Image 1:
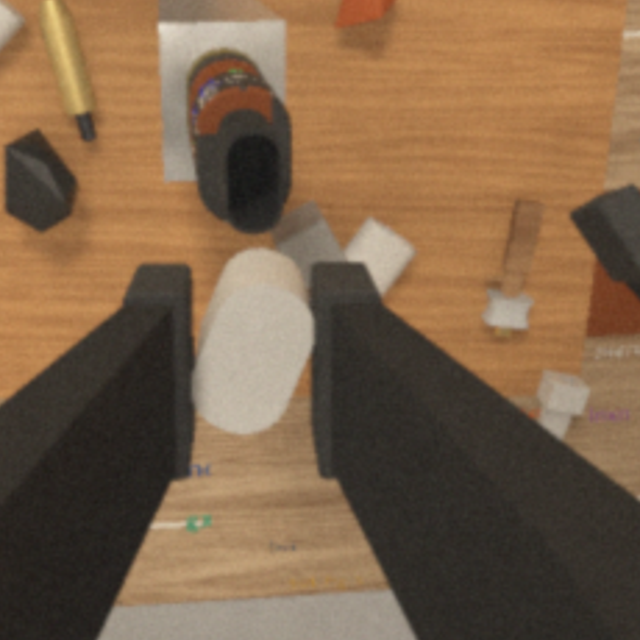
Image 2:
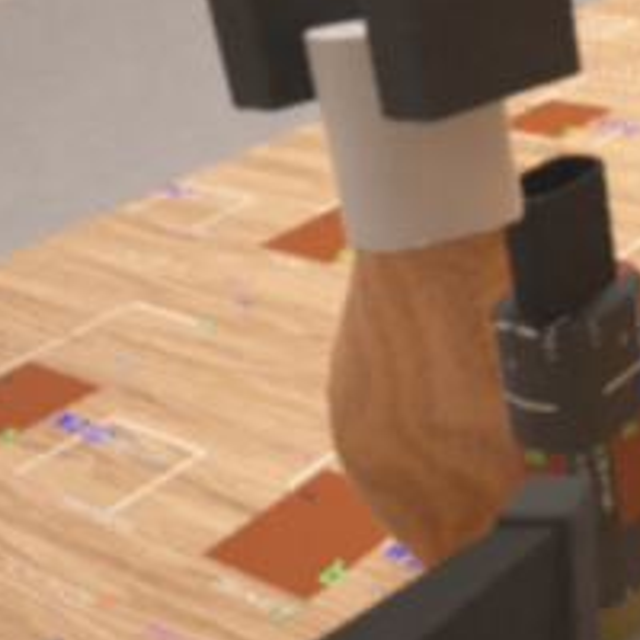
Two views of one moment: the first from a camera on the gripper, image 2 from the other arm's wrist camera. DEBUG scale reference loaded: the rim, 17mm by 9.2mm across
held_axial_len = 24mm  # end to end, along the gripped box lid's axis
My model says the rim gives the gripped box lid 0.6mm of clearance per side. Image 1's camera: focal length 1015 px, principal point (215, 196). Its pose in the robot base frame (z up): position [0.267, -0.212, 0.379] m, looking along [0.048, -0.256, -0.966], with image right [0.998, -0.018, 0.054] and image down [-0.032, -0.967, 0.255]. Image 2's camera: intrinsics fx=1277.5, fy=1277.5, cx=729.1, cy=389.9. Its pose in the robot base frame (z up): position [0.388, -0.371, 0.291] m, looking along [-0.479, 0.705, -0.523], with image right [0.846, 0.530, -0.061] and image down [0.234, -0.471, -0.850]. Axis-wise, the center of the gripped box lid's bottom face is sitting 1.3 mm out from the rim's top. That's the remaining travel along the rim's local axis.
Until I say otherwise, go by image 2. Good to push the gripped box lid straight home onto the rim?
Not yet. Swing the gripped box lid's back end 8 deg towards the camera, pivoting on its leading end. Roll it 23 deg counterclockwise, as seen from its back end. Move the gripped box lid 15.2 mm right and 14.5 mm away from the camera. Then guide it straight on.
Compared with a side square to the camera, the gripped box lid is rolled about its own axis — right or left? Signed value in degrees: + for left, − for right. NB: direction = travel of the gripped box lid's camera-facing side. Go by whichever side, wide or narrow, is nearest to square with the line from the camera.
-20
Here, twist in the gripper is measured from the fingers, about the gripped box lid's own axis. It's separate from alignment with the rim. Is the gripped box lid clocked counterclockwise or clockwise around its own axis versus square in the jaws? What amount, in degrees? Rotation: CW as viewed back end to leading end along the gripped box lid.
Clockwise, 23 deg
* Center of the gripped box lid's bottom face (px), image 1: (251, 312)
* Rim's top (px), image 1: (253, 182)
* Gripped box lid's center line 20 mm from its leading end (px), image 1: (252, 351)
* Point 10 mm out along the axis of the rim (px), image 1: (260, 198)
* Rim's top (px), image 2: (551, 175)
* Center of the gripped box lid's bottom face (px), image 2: (436, 226)
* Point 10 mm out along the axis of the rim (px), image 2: (541, 102)
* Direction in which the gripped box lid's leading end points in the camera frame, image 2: [0.07, 0.91, 0.40]
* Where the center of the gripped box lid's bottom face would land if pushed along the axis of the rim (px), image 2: (438, 236)
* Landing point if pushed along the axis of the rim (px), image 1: (250, 310)
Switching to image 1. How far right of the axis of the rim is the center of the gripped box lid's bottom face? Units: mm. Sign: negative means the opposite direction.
-6.1
